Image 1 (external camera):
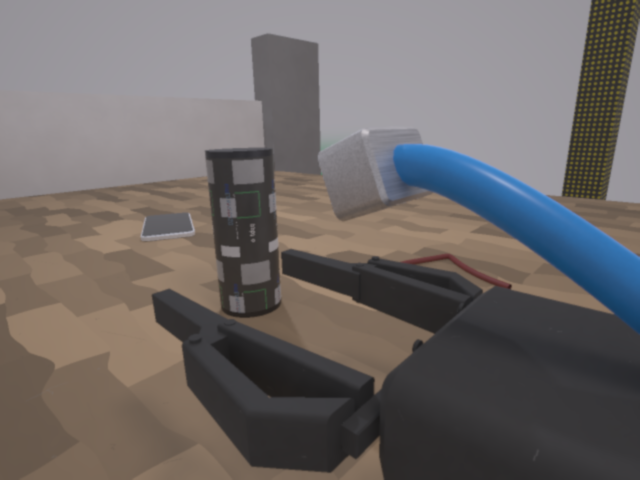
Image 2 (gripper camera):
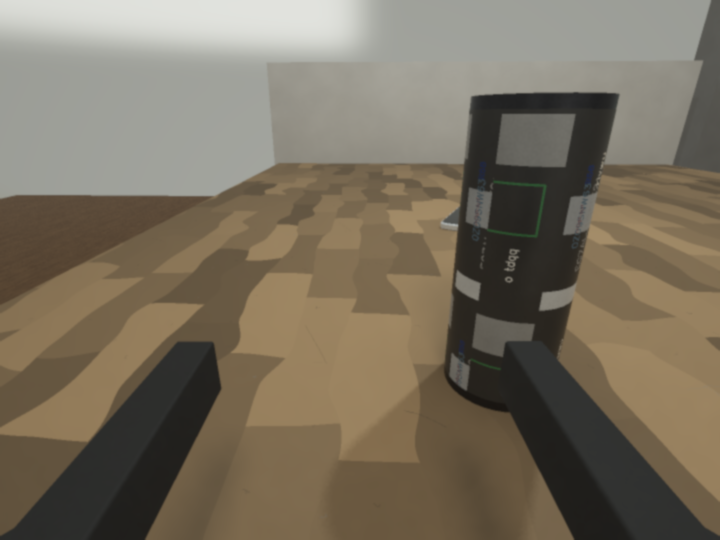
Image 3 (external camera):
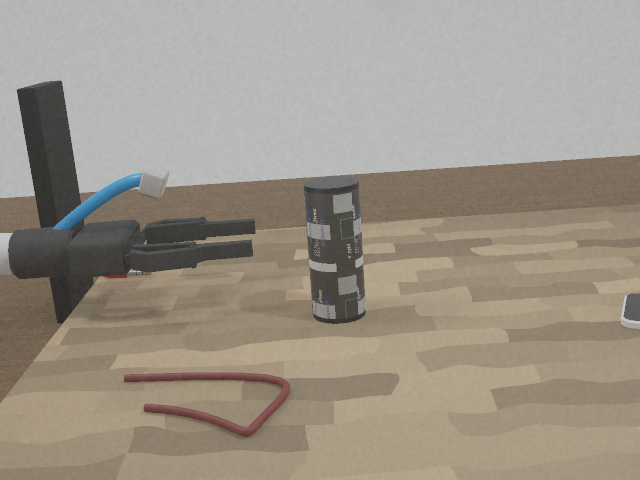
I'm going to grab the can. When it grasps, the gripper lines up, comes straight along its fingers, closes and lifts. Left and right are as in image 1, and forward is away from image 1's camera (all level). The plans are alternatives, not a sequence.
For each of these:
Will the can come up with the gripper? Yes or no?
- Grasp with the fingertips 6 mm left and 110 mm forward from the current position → Yes
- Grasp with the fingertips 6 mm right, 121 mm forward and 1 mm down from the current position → No
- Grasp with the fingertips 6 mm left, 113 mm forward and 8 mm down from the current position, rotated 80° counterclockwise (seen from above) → Yes
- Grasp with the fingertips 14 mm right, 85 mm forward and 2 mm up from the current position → No
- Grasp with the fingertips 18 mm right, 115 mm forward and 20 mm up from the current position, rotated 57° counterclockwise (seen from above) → No
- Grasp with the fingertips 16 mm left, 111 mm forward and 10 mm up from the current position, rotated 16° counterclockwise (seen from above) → Yes
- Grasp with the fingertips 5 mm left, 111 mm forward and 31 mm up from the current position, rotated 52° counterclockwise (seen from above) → Yes
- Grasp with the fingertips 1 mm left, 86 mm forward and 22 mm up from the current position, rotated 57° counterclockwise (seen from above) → No
